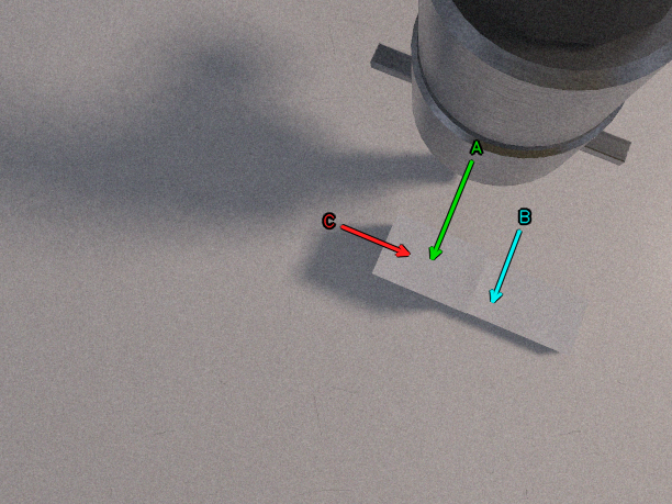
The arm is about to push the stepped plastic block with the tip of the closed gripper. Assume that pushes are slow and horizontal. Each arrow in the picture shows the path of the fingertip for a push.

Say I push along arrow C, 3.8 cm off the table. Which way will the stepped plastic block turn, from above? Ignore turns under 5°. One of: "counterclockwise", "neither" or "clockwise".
neither
